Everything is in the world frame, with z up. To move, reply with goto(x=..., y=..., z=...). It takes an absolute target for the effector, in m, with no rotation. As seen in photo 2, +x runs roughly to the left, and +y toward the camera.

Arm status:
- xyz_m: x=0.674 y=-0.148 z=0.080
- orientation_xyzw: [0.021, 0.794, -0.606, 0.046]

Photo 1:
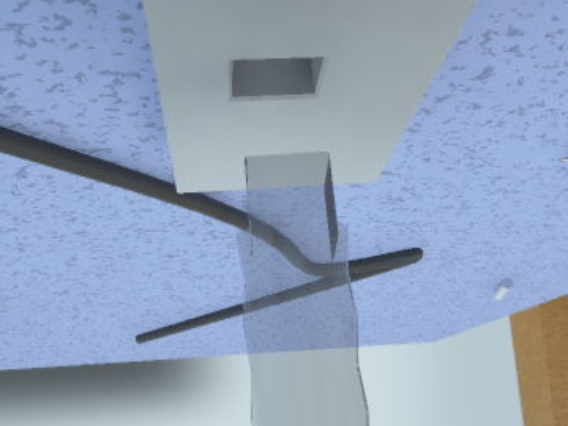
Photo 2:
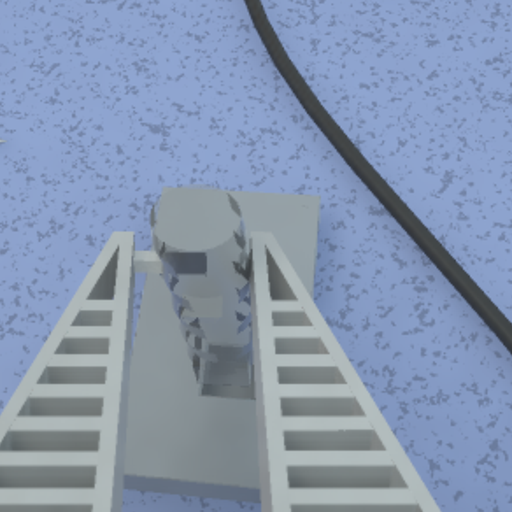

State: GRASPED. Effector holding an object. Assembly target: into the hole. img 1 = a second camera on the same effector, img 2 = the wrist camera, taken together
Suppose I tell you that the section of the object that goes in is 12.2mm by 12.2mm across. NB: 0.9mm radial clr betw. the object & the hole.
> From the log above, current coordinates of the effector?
x=0.674 y=-0.148 z=0.080
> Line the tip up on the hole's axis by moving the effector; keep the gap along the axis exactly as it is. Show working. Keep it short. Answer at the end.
Now at x=0.674 y=-0.148 z=0.080
Move by x=0.000 y=-0.005 z=0.000
x: 0.674 + 0.000 = 0.674
y: -0.148 - 0.005 = -0.153
z: 0.080 + 0.000 = 0.080
Answer: goto(x=0.674, y=-0.153, z=0.080)
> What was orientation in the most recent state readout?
[0.021, 0.794, -0.606, 0.046]
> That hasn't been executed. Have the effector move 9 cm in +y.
goto(x=0.674, y=-0.058, z=0.080)
